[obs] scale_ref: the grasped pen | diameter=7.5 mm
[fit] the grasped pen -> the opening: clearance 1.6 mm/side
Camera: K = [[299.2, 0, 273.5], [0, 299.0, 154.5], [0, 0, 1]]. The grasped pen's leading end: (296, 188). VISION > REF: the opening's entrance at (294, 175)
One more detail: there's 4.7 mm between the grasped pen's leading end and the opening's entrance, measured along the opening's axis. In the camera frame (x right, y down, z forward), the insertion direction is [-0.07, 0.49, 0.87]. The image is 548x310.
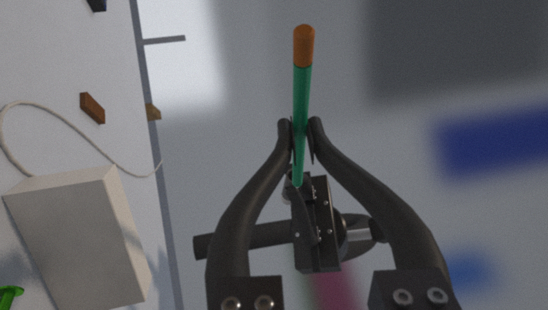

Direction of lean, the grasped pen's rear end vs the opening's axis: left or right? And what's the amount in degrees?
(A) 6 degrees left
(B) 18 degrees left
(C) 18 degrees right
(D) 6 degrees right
A
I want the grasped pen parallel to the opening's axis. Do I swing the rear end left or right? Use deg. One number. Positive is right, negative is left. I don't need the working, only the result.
6
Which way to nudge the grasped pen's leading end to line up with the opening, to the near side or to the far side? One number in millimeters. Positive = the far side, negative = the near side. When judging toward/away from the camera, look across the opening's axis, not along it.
12.3
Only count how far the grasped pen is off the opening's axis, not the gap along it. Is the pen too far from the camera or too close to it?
Too close to the camera, by 12.3 mm.
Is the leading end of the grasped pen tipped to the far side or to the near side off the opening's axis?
far side
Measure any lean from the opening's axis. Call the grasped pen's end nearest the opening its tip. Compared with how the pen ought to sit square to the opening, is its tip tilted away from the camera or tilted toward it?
Away from the camera
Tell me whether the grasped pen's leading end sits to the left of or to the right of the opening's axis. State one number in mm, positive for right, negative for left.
4.9
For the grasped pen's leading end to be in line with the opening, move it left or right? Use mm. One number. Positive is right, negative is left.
-4.9
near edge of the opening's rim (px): (292, 181)
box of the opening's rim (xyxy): [288, 169, 300, 181]
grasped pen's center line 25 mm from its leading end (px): (297, 175)
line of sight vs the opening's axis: 27 degrees
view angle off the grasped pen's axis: 21 degrees
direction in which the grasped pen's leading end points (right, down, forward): [0.05, 0.46, 0.89]
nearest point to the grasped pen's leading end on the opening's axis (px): (295, 173)
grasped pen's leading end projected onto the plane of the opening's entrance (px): (296, 190)
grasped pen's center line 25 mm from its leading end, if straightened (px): (301, 174)
